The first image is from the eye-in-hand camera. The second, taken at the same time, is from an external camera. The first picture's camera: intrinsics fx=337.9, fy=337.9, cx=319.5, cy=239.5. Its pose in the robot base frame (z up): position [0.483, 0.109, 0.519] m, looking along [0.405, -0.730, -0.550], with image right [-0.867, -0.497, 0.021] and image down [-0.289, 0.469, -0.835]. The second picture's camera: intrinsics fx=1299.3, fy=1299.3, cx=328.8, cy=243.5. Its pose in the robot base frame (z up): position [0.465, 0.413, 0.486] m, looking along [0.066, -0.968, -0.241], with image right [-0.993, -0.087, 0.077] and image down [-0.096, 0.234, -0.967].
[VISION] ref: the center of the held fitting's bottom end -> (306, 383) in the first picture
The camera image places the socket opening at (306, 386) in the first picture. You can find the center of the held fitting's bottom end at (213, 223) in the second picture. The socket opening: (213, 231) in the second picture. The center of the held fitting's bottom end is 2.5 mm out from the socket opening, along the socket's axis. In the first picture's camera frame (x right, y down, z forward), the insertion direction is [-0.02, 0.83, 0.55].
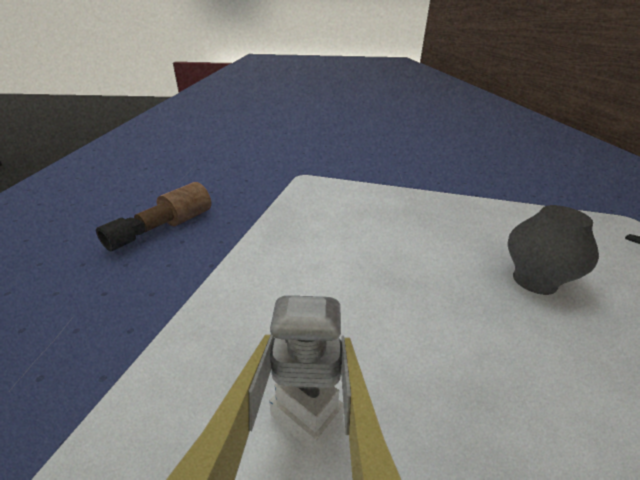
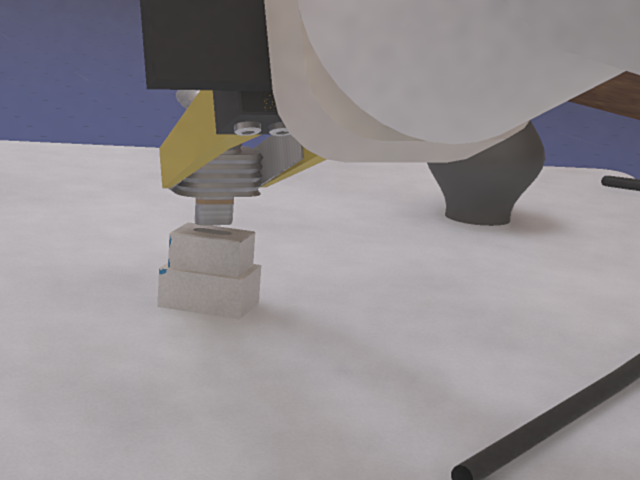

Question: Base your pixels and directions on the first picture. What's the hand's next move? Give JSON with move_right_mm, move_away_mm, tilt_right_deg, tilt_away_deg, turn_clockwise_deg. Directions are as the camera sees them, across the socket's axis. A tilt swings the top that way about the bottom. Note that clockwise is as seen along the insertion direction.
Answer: {"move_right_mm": 0.0, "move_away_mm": 0.0, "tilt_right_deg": 0, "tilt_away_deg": 0, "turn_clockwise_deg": 37}
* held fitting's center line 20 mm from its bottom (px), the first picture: (306, 350)
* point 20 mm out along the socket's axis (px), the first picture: (306, 354)
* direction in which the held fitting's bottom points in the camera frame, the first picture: [-0.02, 0.83, 0.55]
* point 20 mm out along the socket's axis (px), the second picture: (216, 165)
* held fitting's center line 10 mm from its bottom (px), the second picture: (215, 190)
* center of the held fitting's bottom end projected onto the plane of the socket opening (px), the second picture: (213, 231)
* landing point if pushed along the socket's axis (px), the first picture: (306, 386)

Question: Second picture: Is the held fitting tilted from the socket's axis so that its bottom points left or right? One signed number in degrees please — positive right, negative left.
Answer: 0
